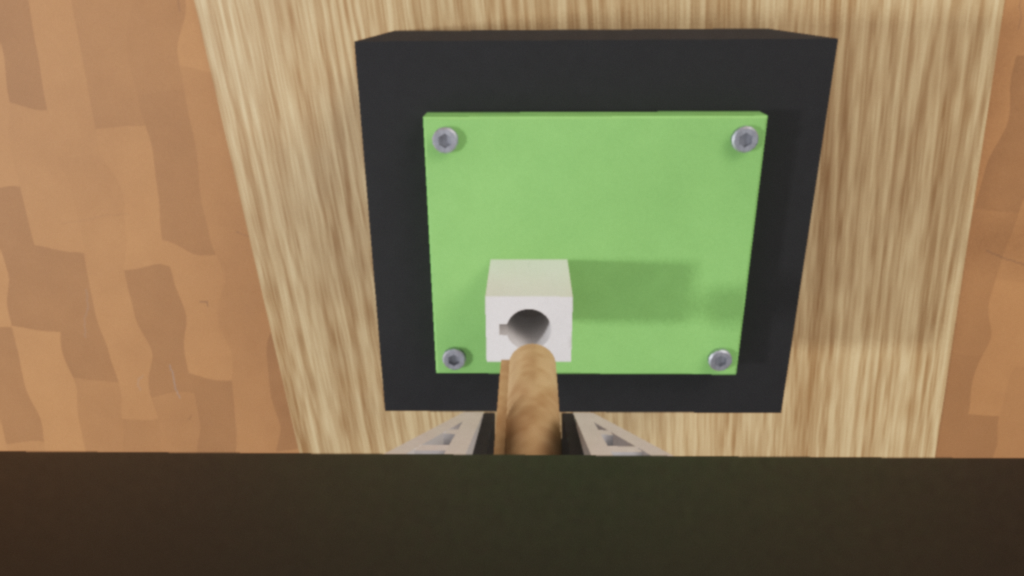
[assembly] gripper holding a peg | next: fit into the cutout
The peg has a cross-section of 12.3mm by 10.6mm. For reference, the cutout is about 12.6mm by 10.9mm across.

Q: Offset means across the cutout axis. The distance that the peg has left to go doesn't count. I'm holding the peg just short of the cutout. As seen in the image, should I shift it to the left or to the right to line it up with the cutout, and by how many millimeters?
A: To the left, 1 mm
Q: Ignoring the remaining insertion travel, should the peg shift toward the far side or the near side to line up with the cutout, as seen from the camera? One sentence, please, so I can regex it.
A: It should shift toward the near side.
